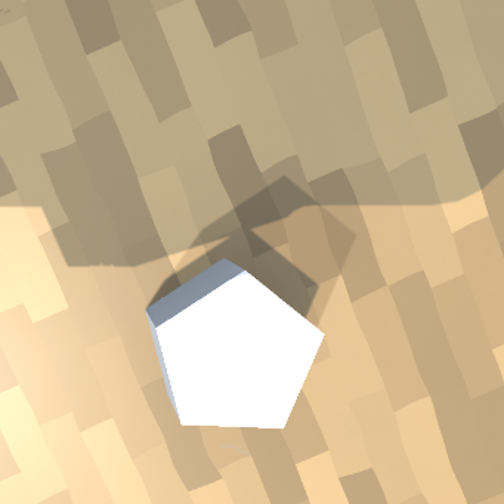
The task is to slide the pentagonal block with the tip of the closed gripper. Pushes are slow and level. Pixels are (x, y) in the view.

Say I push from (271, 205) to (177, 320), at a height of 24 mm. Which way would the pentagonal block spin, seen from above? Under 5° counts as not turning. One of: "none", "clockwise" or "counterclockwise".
counterclockwise

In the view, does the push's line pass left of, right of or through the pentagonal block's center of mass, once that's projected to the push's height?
Left of it

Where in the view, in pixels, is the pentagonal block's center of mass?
(227, 346)

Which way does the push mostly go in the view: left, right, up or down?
down
